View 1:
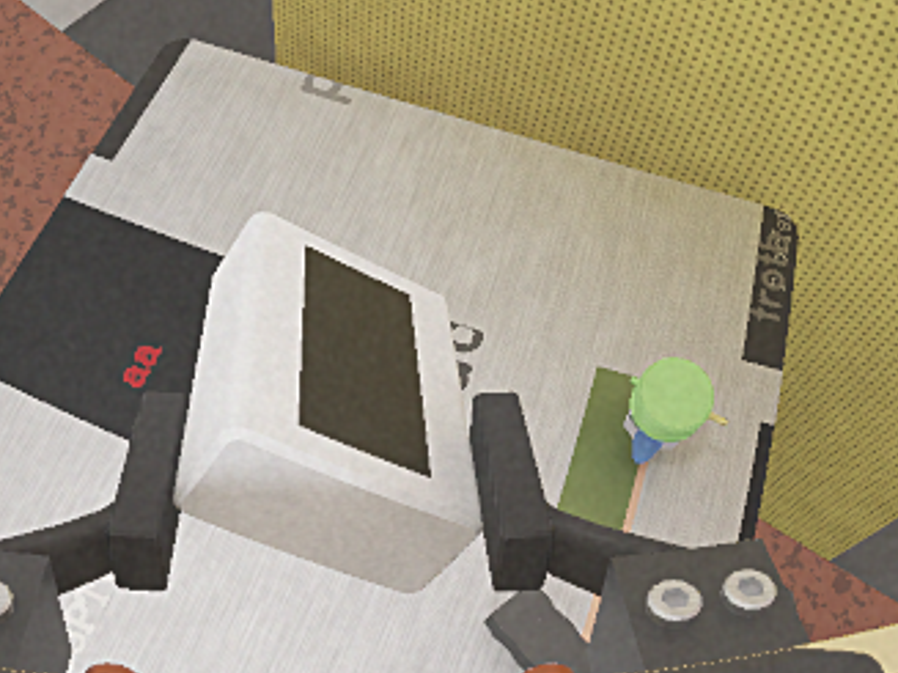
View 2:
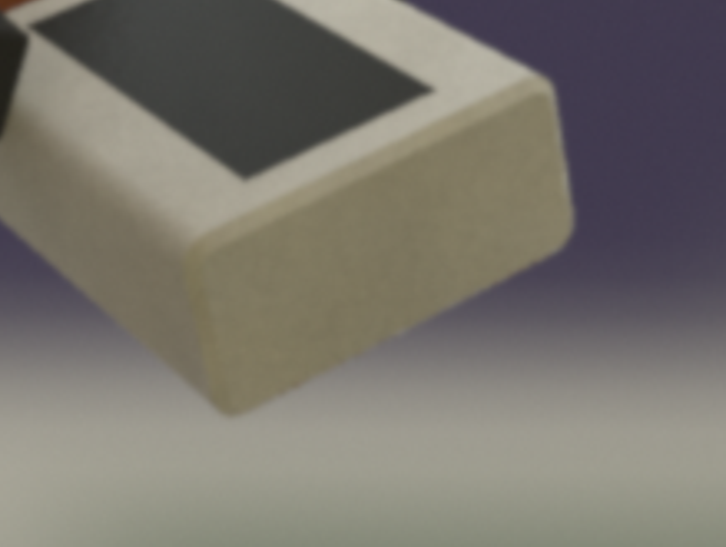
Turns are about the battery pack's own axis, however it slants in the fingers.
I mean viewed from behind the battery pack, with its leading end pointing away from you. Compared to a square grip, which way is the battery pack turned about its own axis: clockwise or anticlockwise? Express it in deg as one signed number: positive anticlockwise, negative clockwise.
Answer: -30

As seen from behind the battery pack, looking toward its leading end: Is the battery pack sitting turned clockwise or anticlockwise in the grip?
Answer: Clockwise

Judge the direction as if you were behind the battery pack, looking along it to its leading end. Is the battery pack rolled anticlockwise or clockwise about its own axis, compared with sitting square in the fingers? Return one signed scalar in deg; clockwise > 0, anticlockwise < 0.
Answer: 30
